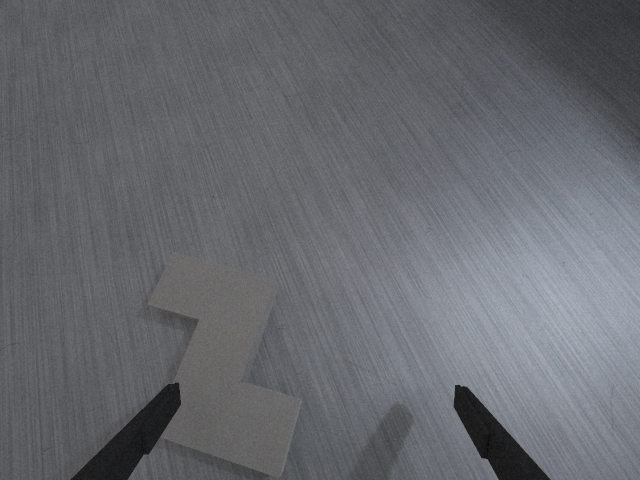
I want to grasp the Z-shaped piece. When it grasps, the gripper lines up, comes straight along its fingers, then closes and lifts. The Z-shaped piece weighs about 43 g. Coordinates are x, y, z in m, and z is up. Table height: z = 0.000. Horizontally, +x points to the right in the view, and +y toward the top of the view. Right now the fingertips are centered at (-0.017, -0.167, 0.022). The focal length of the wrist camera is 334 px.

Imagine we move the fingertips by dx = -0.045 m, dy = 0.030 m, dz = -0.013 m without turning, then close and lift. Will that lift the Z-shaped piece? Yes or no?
Yes

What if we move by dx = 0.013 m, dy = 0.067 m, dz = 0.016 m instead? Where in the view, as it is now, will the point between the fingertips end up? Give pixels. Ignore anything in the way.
(345, 225)

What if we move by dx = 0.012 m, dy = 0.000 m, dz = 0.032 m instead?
(350, 395)

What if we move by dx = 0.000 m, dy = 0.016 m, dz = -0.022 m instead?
(317, 356)

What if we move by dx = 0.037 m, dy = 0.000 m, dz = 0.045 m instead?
(446, 396)

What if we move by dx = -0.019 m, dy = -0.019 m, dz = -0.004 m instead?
(266, 448)

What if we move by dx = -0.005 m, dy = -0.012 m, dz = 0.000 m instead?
(301, 427)

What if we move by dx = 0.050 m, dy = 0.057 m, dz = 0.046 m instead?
(459, 209)

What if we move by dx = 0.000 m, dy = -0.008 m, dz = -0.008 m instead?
(316, 414)
